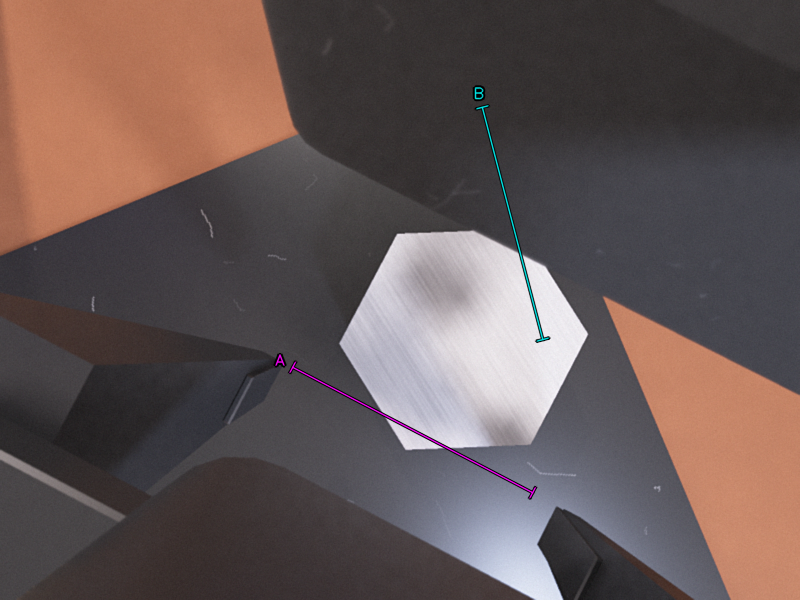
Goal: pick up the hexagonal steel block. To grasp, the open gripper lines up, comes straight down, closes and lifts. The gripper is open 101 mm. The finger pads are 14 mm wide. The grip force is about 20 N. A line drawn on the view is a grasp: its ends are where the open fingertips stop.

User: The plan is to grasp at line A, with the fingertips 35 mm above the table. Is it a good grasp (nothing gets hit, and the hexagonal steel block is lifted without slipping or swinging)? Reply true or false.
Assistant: false
